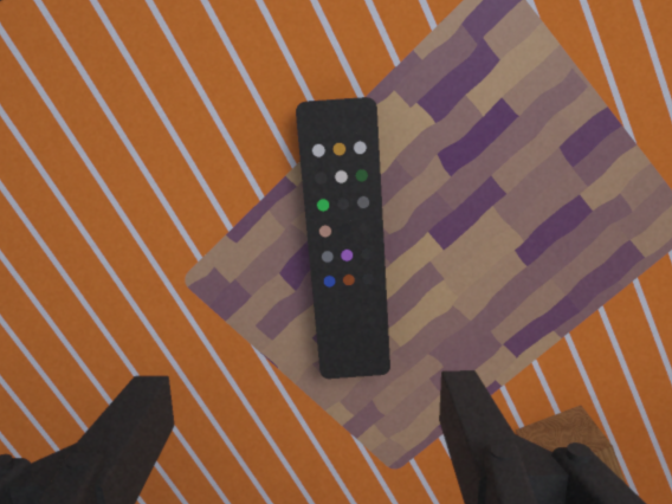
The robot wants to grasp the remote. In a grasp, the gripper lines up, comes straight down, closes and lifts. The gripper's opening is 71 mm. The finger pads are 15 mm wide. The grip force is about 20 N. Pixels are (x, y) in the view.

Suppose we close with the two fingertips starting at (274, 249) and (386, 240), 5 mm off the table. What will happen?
It's held firmly, and lifts cleanly.
